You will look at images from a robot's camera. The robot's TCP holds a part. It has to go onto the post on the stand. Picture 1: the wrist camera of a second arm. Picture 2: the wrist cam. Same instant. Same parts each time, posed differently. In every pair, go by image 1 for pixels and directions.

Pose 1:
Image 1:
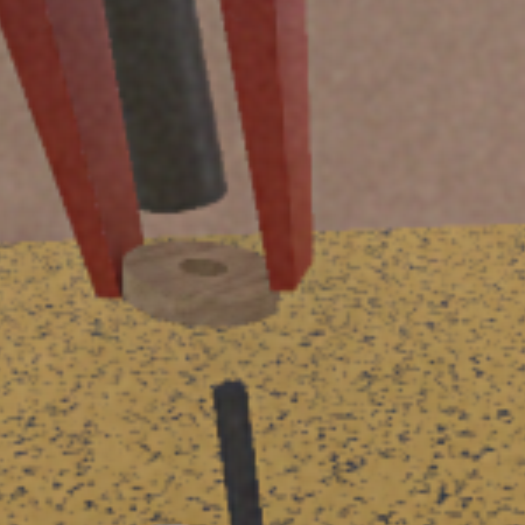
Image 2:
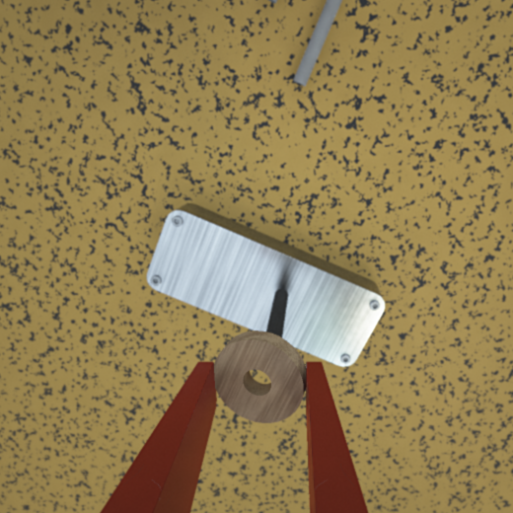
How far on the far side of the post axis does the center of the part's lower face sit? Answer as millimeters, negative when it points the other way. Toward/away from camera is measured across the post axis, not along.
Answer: -7.8
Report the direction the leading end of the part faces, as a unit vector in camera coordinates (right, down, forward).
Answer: [-0.15, 0.85, 0.51]

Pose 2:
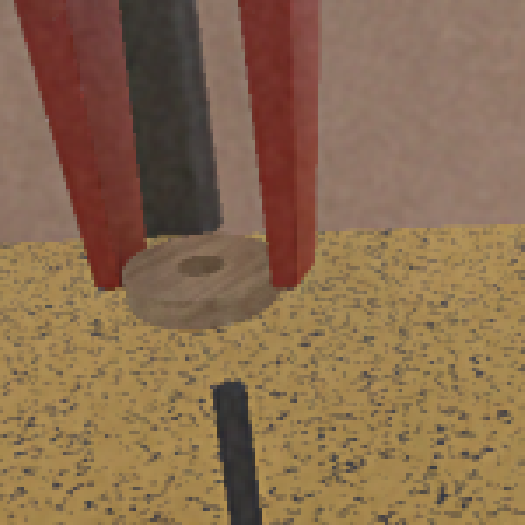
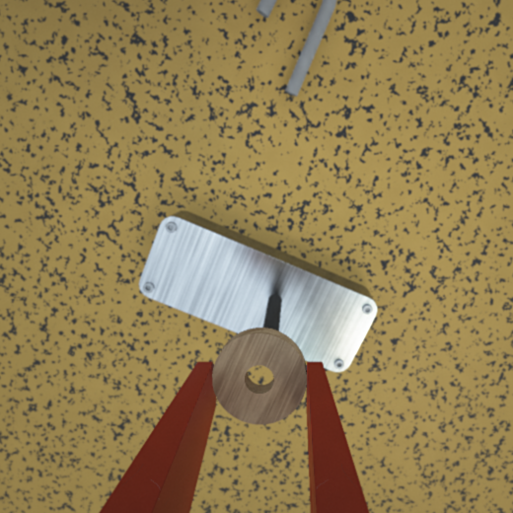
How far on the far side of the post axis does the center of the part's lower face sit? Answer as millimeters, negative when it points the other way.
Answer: -6.6
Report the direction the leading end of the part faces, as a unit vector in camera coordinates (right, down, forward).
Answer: [0.03, 0.80, 0.60]

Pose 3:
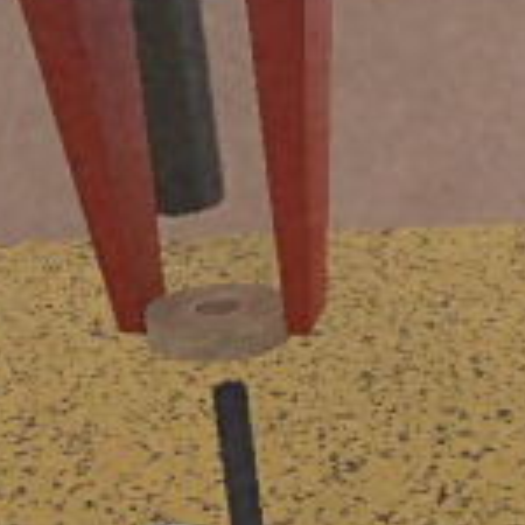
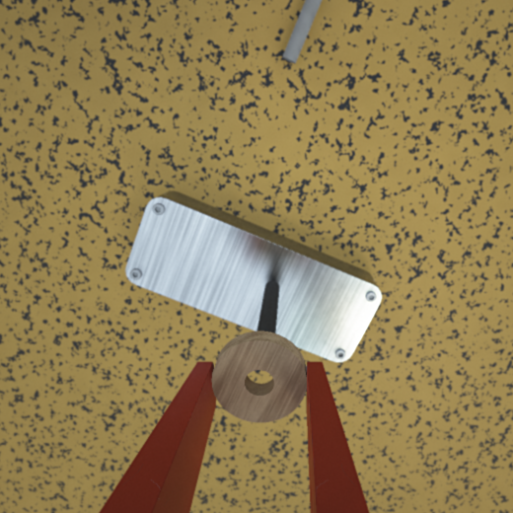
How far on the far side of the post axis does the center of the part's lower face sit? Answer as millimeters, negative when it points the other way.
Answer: 0.0
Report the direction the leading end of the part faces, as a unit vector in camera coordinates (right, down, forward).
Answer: [0.03, 0.87, 0.49]

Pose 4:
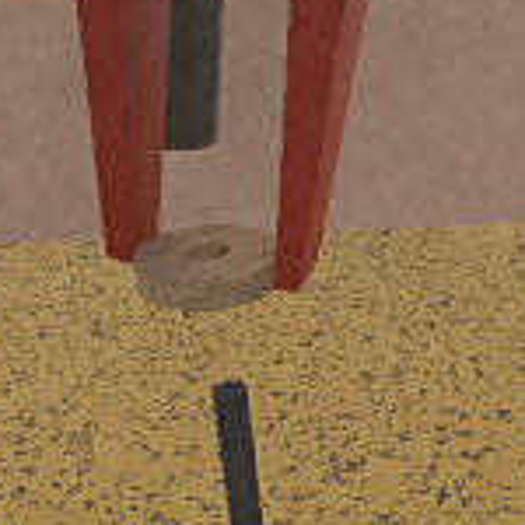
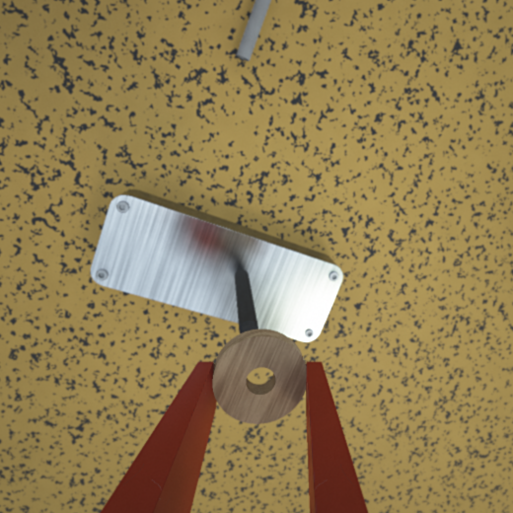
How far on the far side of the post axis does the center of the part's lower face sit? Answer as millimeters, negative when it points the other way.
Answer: 3.5
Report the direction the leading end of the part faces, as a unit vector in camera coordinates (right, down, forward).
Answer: [0.02, 0.82, 0.57]
